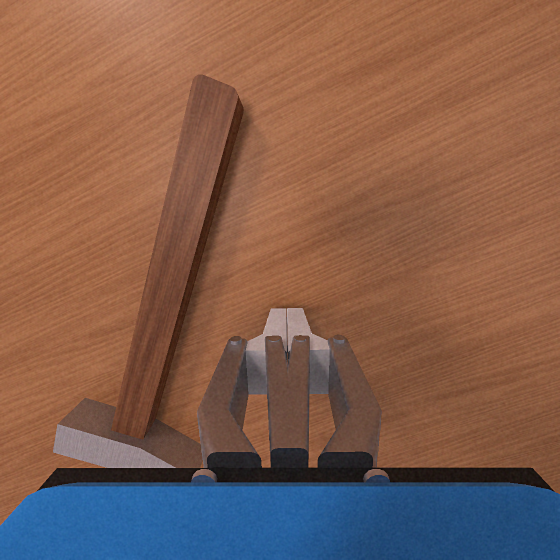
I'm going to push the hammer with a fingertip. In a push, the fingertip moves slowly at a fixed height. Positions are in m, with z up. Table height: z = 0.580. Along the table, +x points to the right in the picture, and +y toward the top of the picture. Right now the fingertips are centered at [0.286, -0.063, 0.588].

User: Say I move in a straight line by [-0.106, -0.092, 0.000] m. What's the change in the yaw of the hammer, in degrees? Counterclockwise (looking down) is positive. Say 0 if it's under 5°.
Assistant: -23

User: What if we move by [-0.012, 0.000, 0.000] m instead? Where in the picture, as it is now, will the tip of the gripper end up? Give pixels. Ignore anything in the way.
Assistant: [265, 325]

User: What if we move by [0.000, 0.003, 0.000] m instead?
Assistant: [287, 320]

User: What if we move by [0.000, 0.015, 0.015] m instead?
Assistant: [287, 310]
